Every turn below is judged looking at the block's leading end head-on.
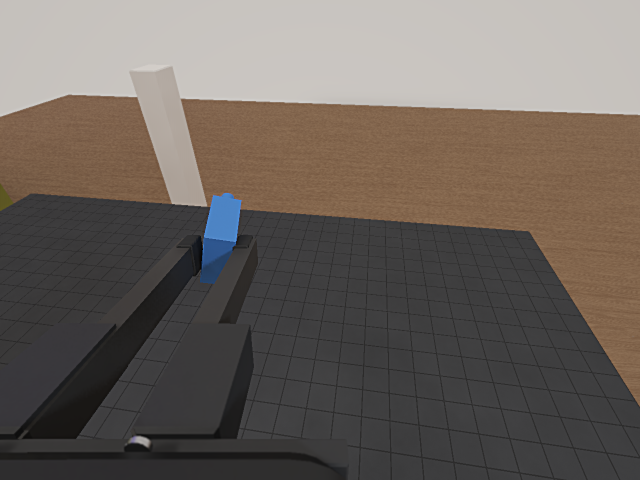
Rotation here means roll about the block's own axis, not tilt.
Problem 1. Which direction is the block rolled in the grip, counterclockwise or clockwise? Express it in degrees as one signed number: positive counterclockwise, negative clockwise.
16.8
